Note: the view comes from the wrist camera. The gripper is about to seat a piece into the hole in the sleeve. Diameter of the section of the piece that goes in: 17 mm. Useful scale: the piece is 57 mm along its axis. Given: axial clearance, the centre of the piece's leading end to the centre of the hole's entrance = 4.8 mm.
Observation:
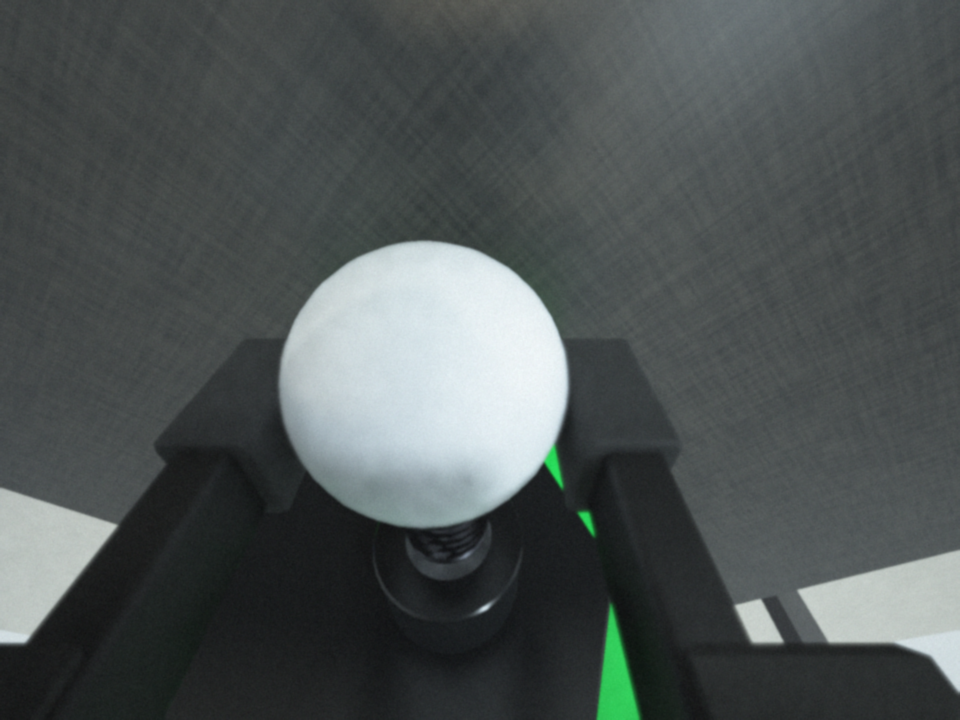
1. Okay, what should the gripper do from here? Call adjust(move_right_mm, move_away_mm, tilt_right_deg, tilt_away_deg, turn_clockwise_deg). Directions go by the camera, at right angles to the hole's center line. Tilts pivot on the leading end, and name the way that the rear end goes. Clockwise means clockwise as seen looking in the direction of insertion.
adjust(-0.1, 0.1, 0, 0, 0)
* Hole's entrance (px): (448,533)
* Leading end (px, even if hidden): (447,522)
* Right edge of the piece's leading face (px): (485,516)
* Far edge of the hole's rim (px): (444,495)
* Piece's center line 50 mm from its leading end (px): (422,308)
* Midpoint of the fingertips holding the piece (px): (438,373)
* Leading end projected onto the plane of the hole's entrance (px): (449,534)
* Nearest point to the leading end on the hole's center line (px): (447,522)
